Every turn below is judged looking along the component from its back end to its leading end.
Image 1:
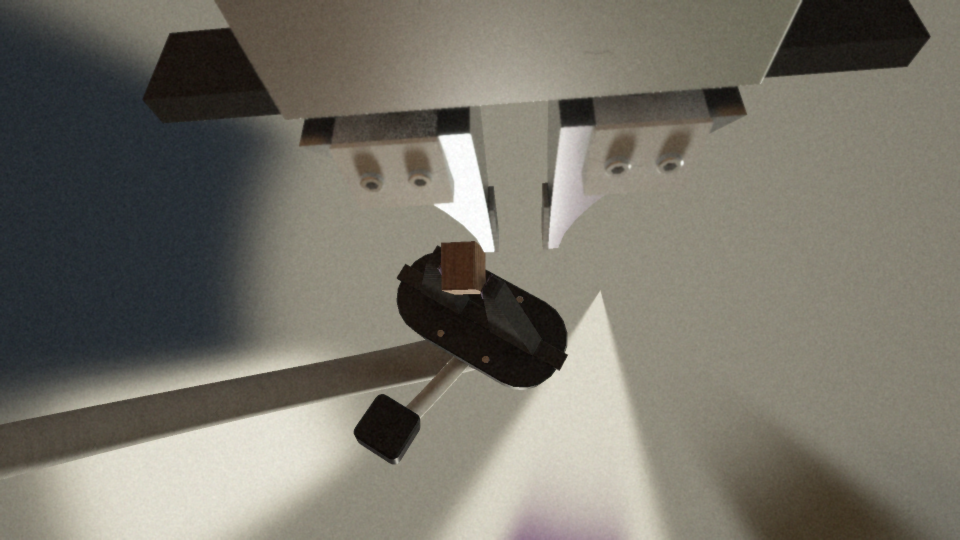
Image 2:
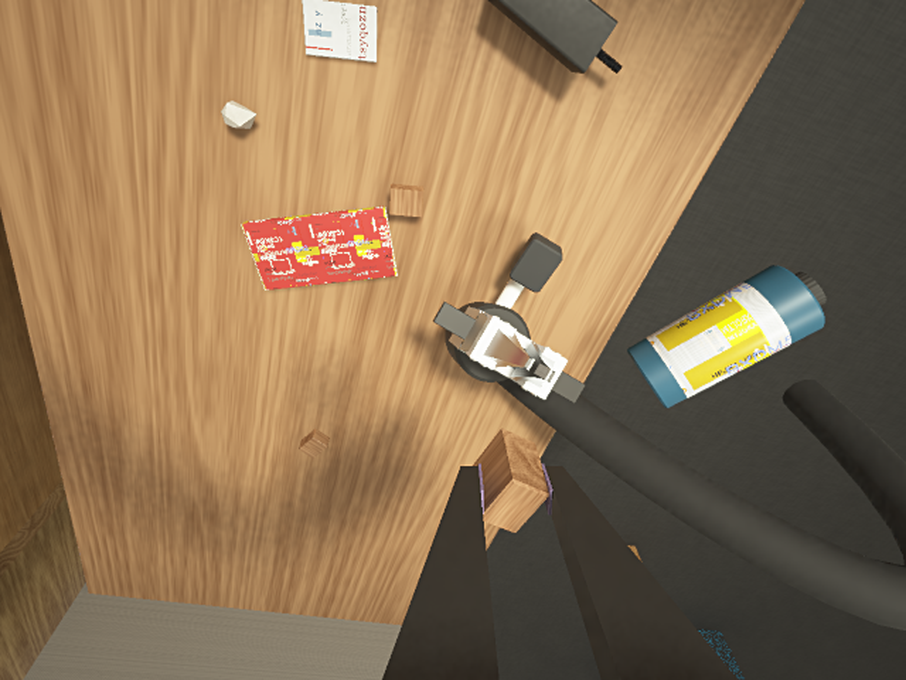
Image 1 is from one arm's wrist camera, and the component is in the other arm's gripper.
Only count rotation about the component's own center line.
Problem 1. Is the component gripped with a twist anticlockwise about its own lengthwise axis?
no
